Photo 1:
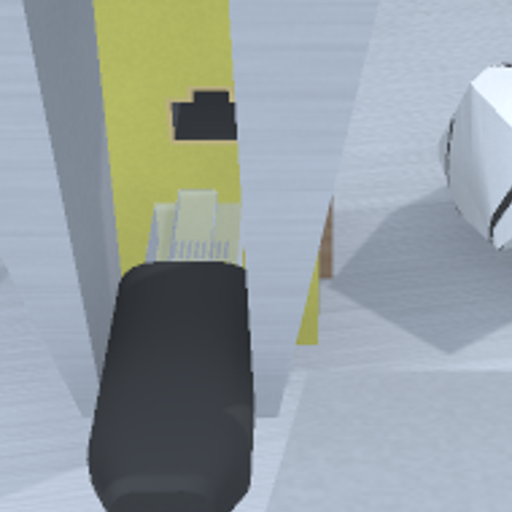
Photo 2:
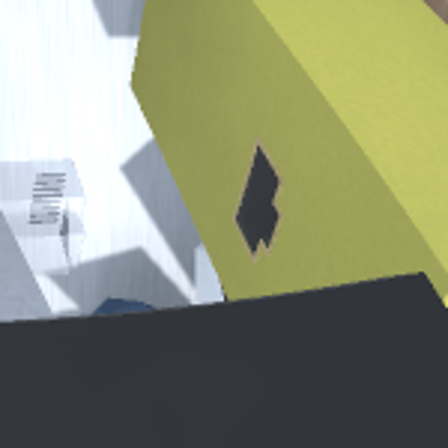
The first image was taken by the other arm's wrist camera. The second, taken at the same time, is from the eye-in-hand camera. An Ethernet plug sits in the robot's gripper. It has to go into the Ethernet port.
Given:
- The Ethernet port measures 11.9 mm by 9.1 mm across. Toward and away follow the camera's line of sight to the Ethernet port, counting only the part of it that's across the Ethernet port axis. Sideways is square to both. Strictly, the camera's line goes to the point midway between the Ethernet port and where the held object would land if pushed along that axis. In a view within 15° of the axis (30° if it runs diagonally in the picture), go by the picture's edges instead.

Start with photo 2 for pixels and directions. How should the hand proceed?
It's lined up and straight, so guide it straight in.
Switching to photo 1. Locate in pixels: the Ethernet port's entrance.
(212, 121)
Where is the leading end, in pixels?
(200, 220)
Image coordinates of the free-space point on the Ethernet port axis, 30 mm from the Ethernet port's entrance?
(195, 257)
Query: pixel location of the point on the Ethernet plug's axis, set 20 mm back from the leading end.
(187, 327)
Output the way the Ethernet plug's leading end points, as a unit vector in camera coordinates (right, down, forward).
[-0.02, -0.58, 0.81]
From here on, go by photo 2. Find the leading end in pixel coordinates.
(72, 216)
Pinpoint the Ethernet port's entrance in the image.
(256, 201)
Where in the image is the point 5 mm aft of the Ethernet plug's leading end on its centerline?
(28, 219)
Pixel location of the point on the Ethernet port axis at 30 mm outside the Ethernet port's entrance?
(8, 220)
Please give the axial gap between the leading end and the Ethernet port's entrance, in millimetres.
22.7
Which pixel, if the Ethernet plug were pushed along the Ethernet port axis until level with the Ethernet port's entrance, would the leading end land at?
(256, 200)
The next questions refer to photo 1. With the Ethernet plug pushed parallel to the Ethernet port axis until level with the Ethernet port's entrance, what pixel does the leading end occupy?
(212, 121)
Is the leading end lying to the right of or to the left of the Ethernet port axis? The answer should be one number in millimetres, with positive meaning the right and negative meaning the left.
0.0
